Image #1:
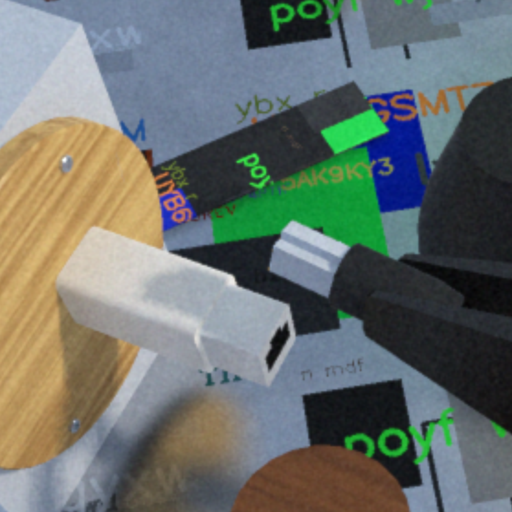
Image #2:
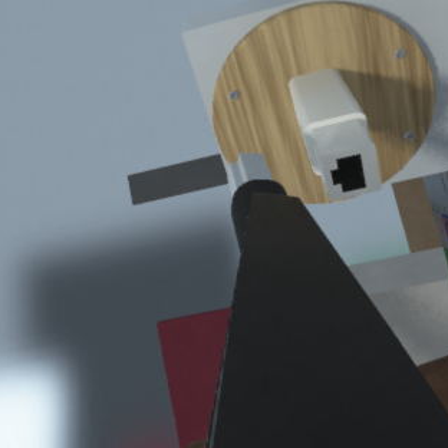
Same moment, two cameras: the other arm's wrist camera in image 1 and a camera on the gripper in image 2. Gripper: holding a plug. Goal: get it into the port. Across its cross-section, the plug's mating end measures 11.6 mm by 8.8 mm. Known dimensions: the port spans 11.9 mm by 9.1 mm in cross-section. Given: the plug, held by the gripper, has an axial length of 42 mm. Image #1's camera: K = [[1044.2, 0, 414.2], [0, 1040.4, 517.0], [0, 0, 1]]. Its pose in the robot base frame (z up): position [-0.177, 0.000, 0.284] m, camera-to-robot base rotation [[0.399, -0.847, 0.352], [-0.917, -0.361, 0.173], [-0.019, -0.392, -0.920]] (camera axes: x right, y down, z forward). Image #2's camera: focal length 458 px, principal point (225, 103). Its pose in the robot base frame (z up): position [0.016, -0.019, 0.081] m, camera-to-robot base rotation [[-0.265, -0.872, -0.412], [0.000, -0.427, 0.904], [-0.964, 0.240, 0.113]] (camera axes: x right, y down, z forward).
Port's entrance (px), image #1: (278, 346)
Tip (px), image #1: (282, 245)
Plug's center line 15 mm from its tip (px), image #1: (342, 273)
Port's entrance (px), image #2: (351, 173)
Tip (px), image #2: (247, 170)
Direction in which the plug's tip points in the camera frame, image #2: [-0.14, -0.41, 0.90]
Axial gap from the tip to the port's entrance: 0.8 mm
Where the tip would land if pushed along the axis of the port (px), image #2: (247, 169)
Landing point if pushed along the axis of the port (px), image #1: (279, 244)
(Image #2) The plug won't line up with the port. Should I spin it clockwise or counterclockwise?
Spin it 23° counterclockwise.
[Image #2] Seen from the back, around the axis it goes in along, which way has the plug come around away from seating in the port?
Clockwise
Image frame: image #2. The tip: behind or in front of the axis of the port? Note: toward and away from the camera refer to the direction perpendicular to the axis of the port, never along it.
In front
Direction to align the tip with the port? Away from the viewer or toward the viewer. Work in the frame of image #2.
Away
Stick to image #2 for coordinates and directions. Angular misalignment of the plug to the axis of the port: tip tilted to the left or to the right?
Left
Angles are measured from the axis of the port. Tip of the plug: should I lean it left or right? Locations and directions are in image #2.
Right.
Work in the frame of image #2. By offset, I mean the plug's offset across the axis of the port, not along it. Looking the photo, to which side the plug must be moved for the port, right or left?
Right
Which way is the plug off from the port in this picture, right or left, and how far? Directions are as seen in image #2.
Left, 28.2 mm
